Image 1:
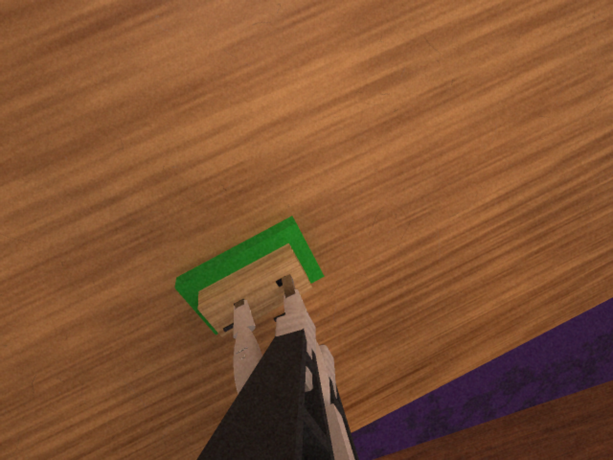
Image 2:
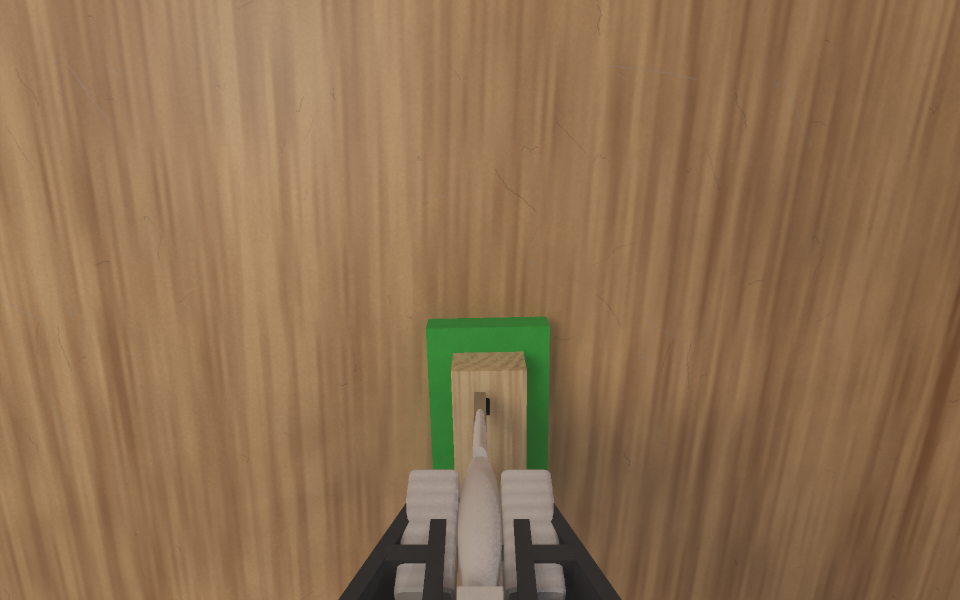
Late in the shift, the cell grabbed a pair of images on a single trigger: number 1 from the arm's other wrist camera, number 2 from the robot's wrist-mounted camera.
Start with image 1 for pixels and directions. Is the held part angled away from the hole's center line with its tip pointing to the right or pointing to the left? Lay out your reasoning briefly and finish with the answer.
Tip at [287, 278]
20 mm back along its center line: [294, 310]
If it were straight, that would be at [298, 309]
The difference has a component of 3.7 px to the left
At about 2.77 px/mm, that's 3.7 / 2.77 = 1.3 mm
Its tail end leans asin(1.3 / 20) = 4° that way, so its tip points to the right
Answer: right

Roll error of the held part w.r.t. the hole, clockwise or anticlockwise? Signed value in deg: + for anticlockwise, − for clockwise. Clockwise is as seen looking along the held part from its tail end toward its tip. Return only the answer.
-1

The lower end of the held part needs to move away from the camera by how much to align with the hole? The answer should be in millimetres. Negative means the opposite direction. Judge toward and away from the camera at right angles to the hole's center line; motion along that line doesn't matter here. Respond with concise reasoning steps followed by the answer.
Image 1: tip at [287, 278], hole at [282, 281]
Image 2: tip at [480, 398], hole at [482, 406]
Let g be the gap along the axis, d the offset away from image 1's camera, and s the offset to the right in image 1
s ≈ 2.3 mm
In image 1 it looks -0.6 mm out along the axis: 0.59 g + 0.8 d - 0.01 s = -0.6
In image 2 it looks -0.7 mm across the axis (right is positive): 0.99 d + 0.16 s = -0.7
Solving: g = 0.5 mm, d = -1.1 mm
Answer: 1.1

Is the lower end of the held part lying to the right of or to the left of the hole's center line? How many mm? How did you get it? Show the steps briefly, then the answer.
Tip at [287, 278], hole at [282, 281]
Gap along the axis ≈ 0.5 mm
Pushed straight in, it lands at [286, 277]
Its miss has a component of 5.6 px to the right
Scale that way ≈ 2.41 px/mm
Offset = 5.6 / 2.41 = 2.3 mm
Answer: 2.3 mm right

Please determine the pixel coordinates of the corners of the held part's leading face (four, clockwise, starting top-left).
[281, 278], [290, 273], [292, 278], [283, 282]

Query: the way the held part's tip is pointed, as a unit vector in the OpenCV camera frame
[-0.20, -0.46, 0.87]

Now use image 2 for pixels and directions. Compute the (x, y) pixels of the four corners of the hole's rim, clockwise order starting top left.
[475, 398], [489, 398], [489, 415], [476, 415]

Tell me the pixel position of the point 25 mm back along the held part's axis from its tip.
[480, 461]

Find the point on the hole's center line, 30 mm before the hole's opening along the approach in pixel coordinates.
[483, 477]

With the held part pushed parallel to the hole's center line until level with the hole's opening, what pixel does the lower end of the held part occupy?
[480, 398]

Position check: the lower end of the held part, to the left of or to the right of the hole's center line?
left

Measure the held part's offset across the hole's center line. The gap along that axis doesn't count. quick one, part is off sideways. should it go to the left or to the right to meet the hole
to the right
